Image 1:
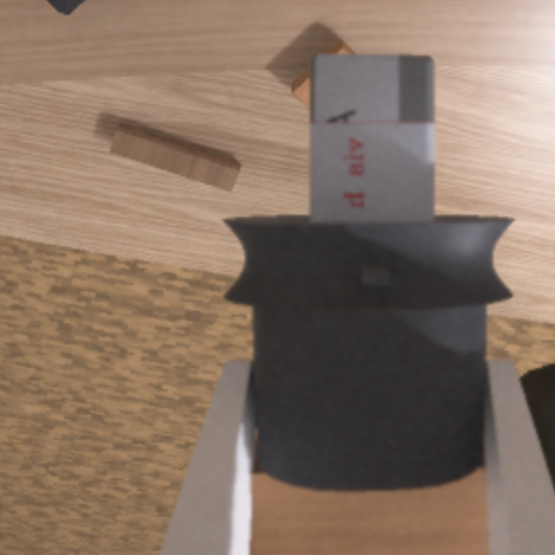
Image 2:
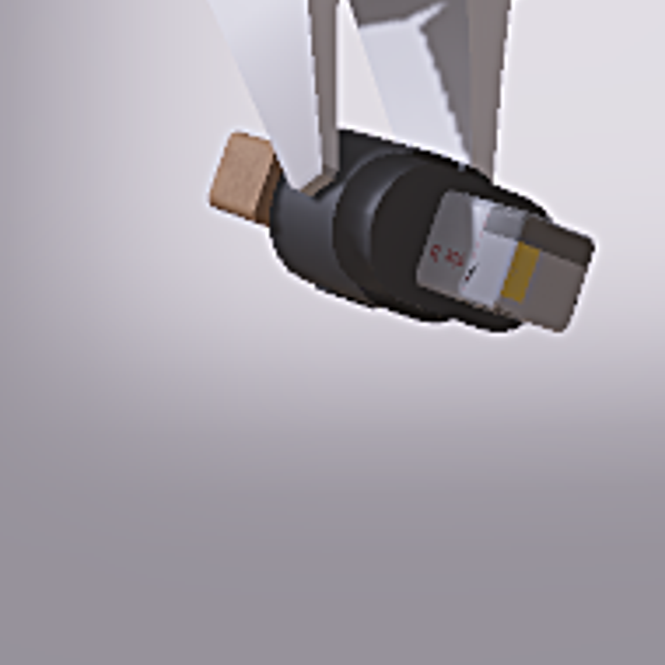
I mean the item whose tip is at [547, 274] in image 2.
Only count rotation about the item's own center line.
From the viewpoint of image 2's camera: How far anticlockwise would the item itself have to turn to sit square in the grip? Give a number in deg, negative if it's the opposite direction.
-5
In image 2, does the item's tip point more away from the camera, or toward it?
Toward
